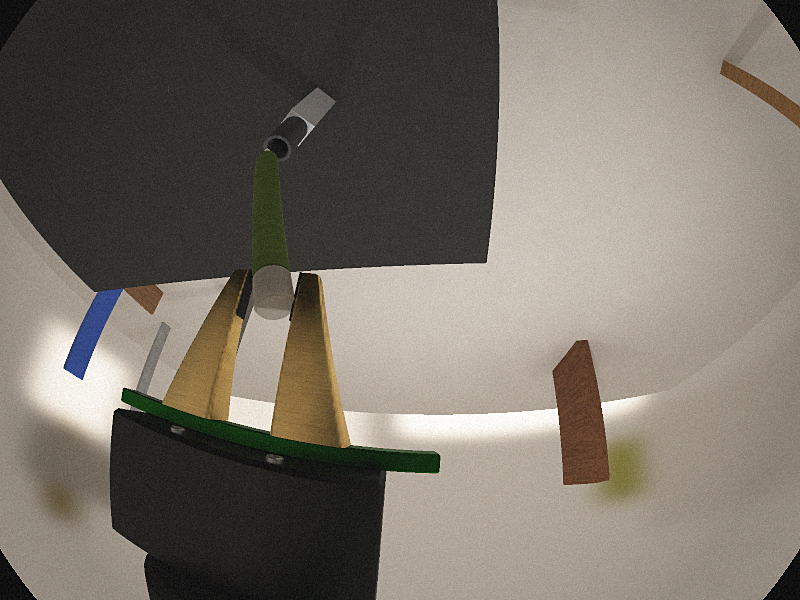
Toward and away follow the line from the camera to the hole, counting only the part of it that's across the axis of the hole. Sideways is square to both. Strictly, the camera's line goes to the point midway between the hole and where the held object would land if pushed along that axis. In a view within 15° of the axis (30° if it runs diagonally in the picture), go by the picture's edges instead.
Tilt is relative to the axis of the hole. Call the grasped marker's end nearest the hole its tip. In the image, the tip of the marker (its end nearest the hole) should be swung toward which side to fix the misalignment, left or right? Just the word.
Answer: right
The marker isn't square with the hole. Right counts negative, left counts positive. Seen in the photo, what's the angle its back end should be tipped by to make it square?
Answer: 14°
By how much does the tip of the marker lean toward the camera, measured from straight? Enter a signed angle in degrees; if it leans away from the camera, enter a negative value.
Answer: -20°
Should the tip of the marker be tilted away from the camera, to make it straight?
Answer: No
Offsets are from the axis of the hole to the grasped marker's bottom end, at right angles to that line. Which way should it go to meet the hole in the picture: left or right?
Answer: Right
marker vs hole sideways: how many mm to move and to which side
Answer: 5.8 mm, right
